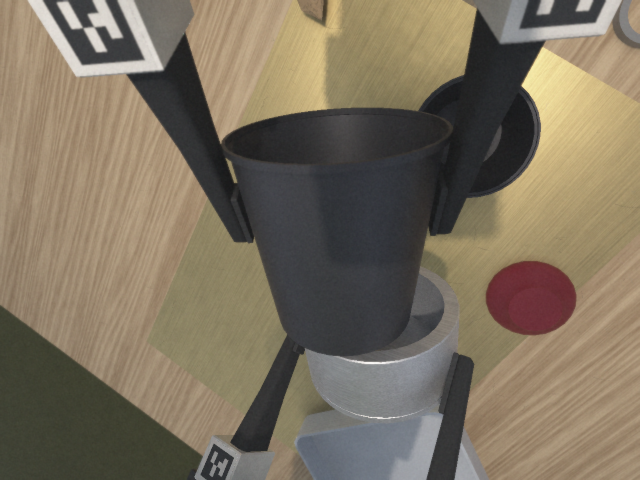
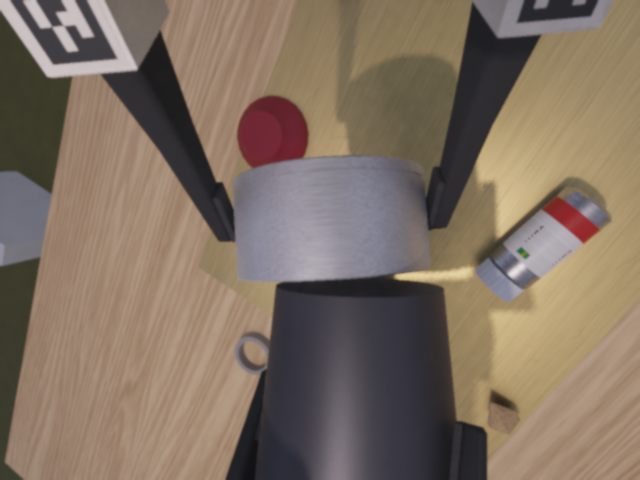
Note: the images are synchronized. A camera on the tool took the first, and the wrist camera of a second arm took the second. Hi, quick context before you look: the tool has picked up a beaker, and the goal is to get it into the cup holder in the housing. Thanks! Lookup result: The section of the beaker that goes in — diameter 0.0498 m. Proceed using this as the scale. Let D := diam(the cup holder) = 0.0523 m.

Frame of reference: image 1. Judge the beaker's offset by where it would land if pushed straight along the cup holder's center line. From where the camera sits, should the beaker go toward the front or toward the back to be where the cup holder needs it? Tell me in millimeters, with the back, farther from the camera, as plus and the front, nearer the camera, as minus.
+5.4 mm

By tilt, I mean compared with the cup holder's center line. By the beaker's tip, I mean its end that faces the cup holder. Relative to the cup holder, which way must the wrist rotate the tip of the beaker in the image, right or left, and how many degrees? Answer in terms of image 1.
Right, 4 degrees

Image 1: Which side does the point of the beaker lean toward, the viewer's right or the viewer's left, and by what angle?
The viewer's left, 4°

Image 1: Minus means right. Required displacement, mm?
-12.3 mm
